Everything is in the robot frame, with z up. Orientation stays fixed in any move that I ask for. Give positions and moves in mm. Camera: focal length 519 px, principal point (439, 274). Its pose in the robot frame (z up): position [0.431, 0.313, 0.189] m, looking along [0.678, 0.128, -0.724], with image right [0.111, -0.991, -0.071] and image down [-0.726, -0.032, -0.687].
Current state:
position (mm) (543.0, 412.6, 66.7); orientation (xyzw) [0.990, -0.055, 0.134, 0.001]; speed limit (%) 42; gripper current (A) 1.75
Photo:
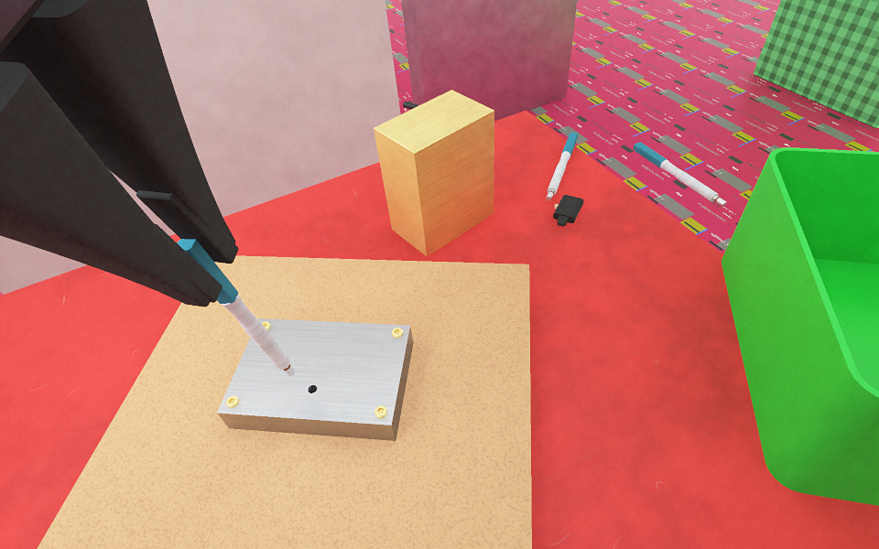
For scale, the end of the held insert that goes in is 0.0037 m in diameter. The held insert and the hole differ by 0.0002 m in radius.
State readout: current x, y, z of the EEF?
(543.0, 412.6, 66.7)

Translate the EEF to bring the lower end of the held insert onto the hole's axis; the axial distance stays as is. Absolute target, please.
(544.8, 407.8, 66.7)
